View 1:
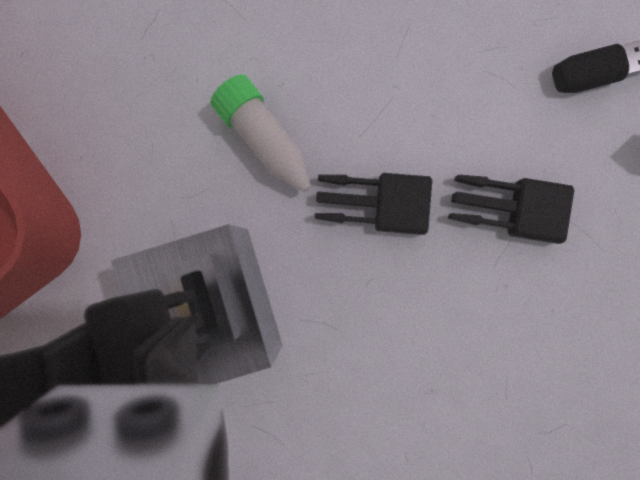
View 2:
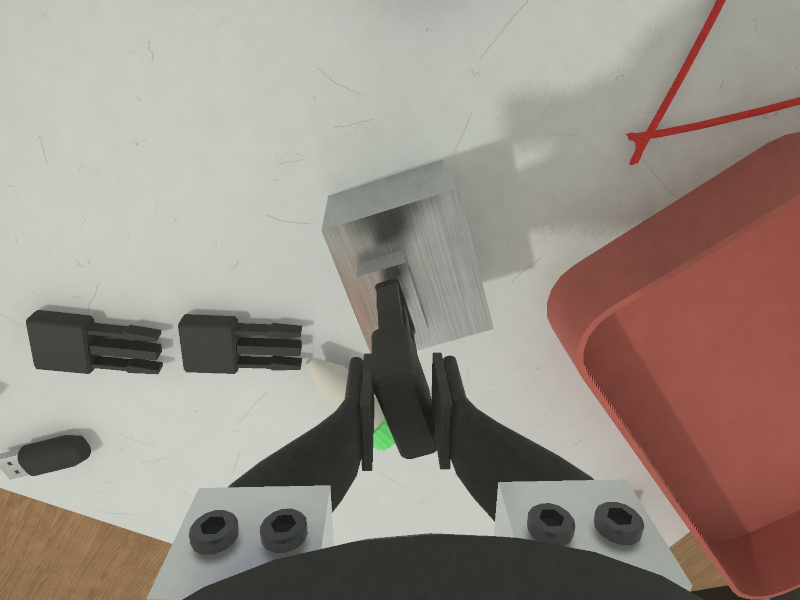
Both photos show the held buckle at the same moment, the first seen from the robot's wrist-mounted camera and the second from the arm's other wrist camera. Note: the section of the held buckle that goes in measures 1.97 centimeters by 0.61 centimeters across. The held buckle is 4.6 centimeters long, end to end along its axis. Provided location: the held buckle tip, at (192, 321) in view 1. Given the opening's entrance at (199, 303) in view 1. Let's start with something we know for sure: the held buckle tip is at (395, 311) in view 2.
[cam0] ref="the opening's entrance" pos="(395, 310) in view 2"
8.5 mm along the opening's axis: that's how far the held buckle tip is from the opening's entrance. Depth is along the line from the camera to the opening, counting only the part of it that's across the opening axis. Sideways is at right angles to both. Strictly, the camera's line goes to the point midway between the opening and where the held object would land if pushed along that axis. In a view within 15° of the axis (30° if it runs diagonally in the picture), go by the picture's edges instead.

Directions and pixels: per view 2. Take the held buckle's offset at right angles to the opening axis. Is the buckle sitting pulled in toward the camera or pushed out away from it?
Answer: Pulled in toward the camera, 4.3 mm.
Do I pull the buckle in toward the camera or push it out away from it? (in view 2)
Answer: Push it out away from the camera, 4.3 mm.
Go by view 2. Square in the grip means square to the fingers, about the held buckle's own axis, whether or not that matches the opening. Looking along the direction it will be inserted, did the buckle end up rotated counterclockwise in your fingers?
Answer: Yes
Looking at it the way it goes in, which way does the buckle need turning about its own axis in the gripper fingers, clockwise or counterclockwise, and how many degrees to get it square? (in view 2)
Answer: 17° clockwise
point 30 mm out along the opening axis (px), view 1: (163, 318)
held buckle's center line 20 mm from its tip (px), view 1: (167, 334)
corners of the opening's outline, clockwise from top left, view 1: (179, 275), (201, 269), (219, 332), (197, 338)
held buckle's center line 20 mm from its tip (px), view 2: (400, 351)
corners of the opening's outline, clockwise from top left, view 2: (373, 284), (397, 277), (416, 334), (394, 340)
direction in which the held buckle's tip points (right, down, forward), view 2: [-0.06, -0.48, 0.87]
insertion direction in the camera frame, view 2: [-0.06, -0.48, 0.88]
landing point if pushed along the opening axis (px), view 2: (394, 297)
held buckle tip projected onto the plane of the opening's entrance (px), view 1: (201, 317)
